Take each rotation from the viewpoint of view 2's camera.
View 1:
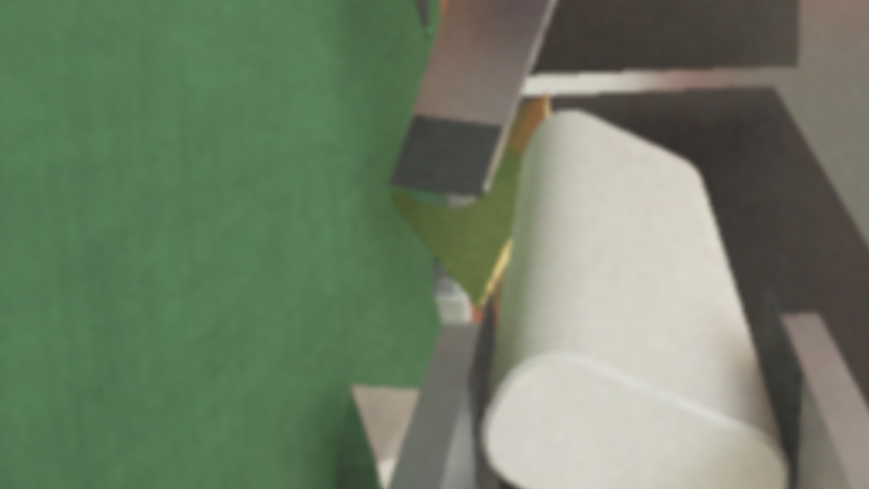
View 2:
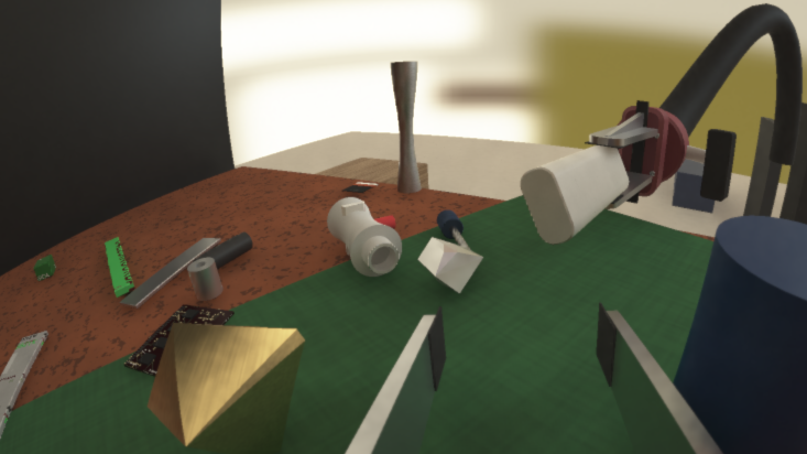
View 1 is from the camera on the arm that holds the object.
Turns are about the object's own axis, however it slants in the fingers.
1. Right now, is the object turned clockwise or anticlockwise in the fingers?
Anticlockwise
